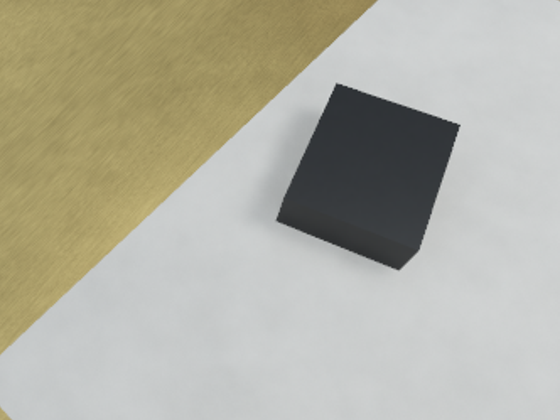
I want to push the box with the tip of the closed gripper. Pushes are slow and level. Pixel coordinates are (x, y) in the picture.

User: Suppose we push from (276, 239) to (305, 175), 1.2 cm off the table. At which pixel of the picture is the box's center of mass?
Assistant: (366, 173)

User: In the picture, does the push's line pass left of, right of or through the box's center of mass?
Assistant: Left of it

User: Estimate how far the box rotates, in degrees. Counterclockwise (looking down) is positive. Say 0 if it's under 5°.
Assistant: -20
